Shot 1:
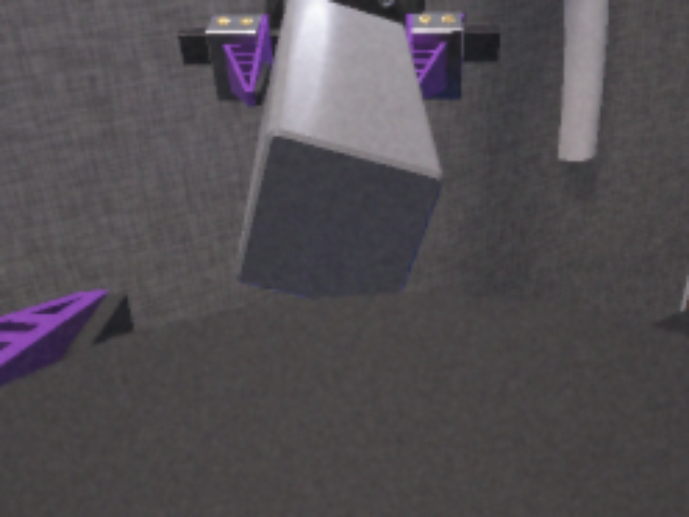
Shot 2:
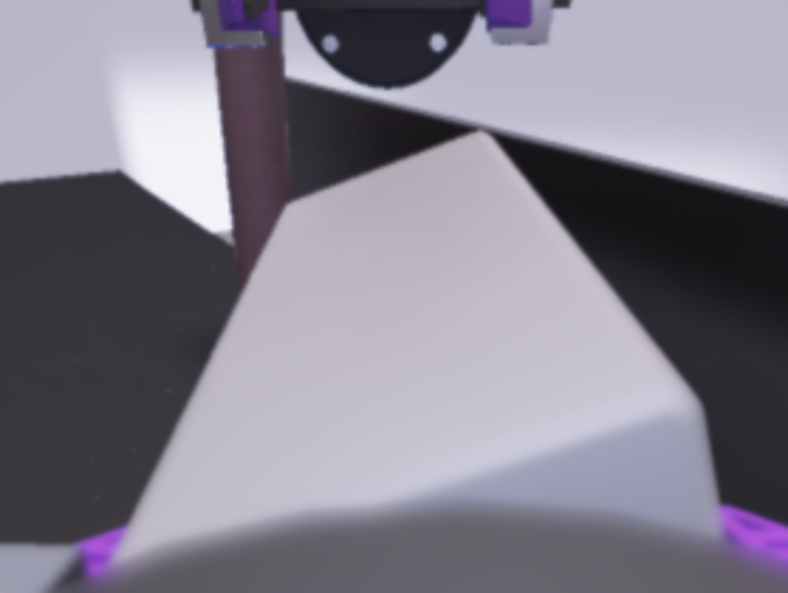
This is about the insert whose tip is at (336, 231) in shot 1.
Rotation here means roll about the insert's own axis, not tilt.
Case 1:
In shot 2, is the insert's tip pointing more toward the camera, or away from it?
away
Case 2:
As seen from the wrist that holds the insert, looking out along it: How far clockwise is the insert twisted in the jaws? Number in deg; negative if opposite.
-19
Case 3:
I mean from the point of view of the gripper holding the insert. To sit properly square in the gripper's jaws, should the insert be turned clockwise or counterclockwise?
clockwise
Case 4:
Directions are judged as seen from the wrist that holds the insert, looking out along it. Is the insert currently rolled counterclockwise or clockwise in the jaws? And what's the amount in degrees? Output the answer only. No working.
counterclockwise, 19°
